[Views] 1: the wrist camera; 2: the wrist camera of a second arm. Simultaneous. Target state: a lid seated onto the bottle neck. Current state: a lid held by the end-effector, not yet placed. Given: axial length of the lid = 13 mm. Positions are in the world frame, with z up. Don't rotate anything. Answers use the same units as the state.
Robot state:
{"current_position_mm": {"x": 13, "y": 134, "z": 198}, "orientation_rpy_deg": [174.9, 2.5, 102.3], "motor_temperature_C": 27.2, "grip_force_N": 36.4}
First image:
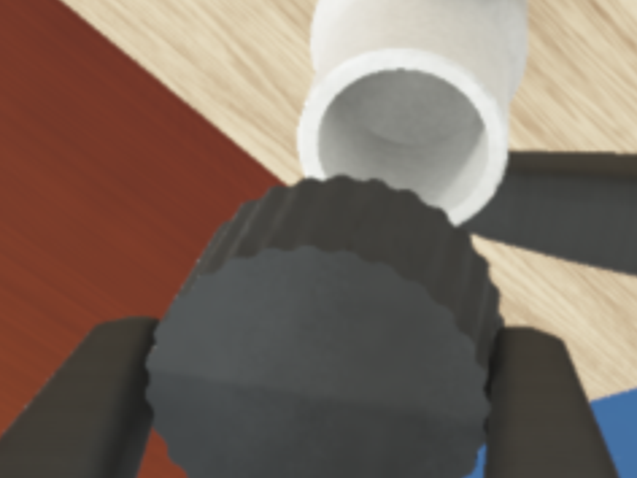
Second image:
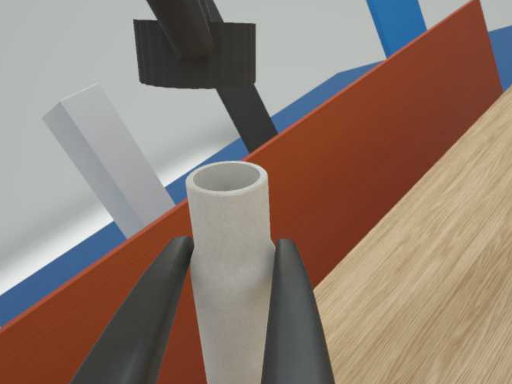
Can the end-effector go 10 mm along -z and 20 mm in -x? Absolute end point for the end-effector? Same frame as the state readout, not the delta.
{"x": -7, "y": 134, "z": 188}
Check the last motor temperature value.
27.2 C
